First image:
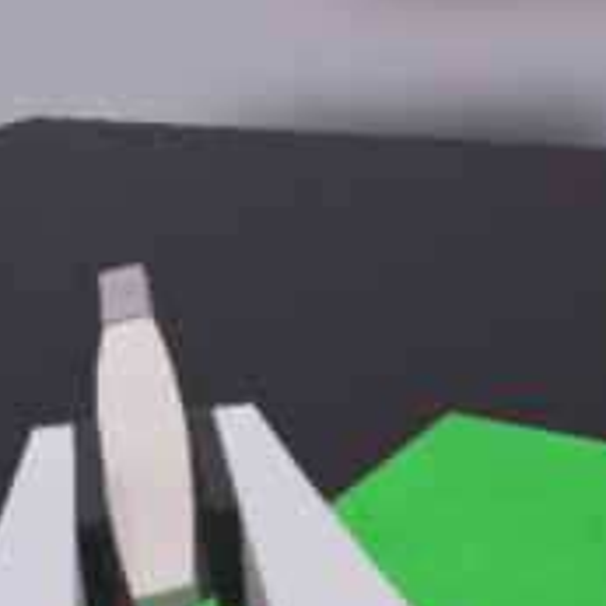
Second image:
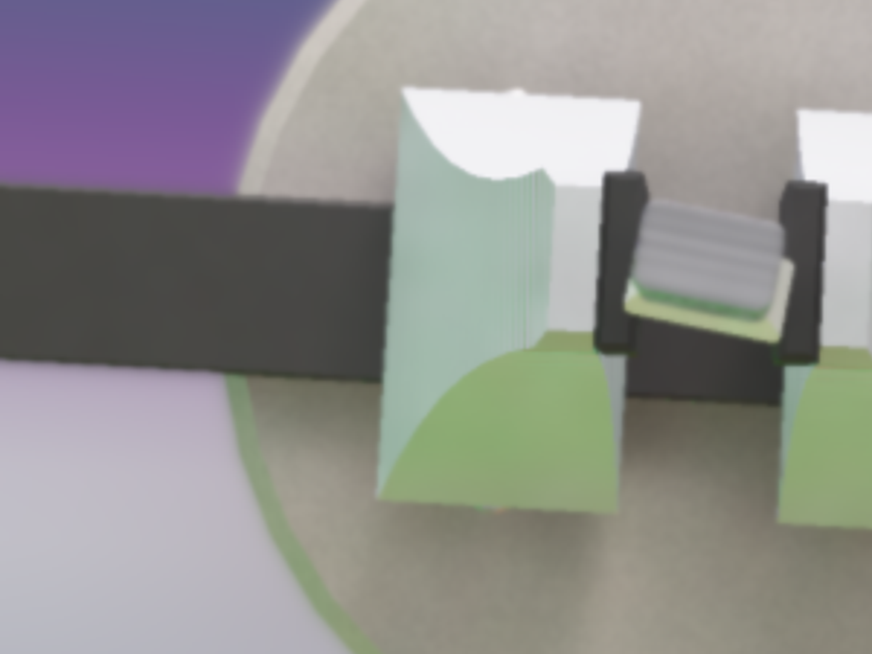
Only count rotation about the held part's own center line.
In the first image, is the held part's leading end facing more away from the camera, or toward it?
away
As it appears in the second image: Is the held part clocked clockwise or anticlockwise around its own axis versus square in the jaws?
clockwise
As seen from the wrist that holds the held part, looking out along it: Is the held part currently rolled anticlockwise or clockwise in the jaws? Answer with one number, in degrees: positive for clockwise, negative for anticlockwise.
-8
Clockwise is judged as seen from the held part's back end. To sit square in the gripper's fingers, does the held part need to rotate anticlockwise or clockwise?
clockwise
